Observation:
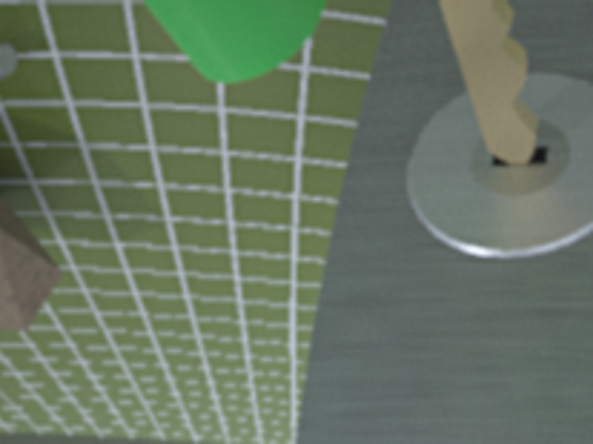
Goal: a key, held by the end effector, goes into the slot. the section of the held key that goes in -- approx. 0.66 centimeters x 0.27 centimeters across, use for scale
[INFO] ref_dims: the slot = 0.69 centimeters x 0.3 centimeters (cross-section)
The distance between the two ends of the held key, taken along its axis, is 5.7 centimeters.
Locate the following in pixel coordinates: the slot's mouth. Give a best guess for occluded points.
(520, 156)
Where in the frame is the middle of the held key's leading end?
(520, 155)
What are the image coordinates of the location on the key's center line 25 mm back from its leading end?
(484, 25)
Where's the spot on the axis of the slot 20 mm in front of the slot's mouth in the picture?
(492, 56)
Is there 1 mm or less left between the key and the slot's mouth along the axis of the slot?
yes
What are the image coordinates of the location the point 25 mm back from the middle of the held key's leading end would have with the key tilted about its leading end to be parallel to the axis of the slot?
(483, 25)
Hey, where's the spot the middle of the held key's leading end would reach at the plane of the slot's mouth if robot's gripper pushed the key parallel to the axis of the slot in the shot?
(520, 156)
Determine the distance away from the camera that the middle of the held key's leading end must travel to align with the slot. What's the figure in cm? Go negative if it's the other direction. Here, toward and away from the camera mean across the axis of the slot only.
0.00
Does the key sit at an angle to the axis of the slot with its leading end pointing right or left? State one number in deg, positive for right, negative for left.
-0.2
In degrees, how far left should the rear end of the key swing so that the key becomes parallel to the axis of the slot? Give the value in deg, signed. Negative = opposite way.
0.2
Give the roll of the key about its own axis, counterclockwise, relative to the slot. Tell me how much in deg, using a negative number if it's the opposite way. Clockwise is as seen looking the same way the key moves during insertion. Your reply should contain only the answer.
0.0
